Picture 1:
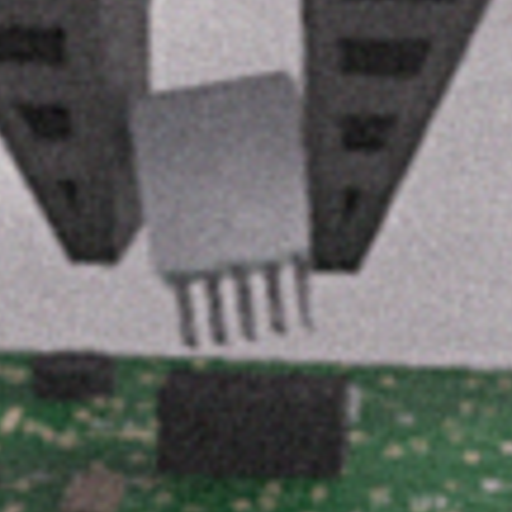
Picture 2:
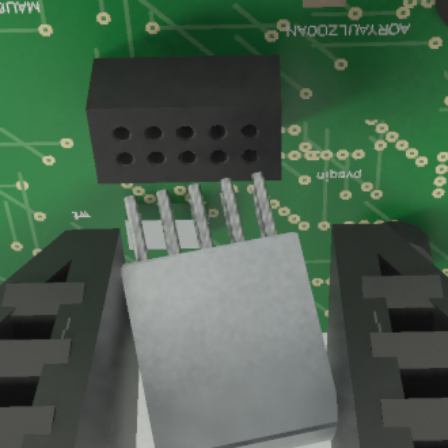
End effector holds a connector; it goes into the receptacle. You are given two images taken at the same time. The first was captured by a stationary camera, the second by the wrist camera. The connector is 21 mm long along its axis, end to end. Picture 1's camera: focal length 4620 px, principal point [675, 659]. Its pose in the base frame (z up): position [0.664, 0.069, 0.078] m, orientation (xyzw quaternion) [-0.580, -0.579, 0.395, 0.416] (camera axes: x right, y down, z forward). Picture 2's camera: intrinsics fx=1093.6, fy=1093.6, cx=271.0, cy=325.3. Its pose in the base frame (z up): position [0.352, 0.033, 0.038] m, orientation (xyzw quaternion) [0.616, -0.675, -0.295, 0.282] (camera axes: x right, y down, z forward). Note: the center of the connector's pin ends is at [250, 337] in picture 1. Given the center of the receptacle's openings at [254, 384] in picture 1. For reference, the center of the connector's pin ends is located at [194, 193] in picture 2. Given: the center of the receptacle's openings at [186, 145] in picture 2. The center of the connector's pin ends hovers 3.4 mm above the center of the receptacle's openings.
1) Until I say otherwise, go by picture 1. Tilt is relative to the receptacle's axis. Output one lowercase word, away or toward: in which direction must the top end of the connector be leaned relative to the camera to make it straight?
toward

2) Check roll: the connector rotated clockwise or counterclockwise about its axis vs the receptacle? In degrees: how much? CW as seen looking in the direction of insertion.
0.0°

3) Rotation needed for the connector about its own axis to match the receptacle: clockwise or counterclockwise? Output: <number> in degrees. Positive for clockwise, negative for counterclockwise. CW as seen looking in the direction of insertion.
0.0

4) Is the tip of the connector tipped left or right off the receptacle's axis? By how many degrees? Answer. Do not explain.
7.7° right

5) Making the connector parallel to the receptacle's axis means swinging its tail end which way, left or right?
right

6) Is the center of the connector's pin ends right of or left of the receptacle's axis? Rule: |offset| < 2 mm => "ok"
ok

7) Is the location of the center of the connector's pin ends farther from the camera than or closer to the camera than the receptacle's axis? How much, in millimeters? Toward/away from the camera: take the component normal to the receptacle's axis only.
2.1 mm farther

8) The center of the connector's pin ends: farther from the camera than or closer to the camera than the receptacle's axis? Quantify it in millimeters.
2.1 mm farther
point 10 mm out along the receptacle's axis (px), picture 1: [253, 267]
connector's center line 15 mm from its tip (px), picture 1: [224, 162]
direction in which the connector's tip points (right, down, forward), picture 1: [0.15, 0.98, -0.11]
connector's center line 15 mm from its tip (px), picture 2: [233, 371]
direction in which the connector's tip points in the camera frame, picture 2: [-0.22, -0.94, 0.27]
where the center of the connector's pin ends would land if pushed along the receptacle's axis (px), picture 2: [195, 165]
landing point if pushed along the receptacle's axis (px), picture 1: [250, 377]

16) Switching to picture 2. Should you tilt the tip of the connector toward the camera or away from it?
away
